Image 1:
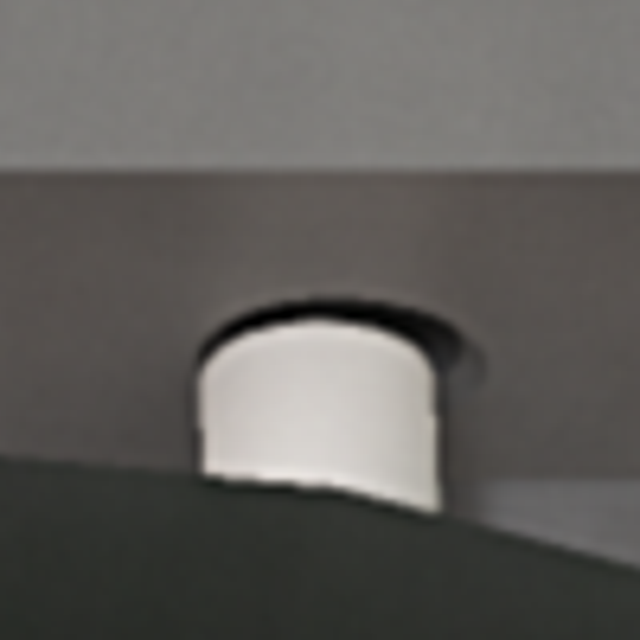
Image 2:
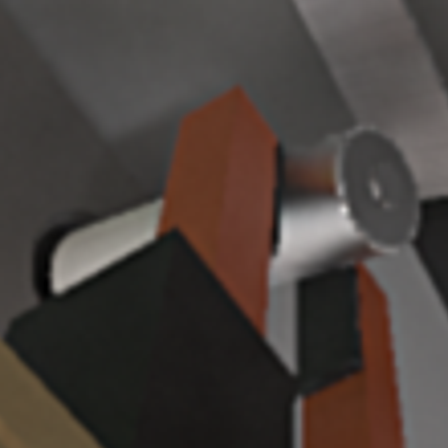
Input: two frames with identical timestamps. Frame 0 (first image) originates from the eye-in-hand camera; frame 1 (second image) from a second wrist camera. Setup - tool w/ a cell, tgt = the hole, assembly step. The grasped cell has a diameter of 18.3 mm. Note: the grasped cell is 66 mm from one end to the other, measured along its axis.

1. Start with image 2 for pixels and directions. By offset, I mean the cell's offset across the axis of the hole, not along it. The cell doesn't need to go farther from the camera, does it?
No, it doesn't.
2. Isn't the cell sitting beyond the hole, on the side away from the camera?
Yes
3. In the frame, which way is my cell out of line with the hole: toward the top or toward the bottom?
bottom
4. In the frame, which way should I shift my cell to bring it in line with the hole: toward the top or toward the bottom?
top
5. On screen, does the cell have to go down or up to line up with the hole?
Up
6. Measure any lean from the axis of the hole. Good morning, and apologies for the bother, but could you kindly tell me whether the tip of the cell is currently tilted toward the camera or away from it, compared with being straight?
Away
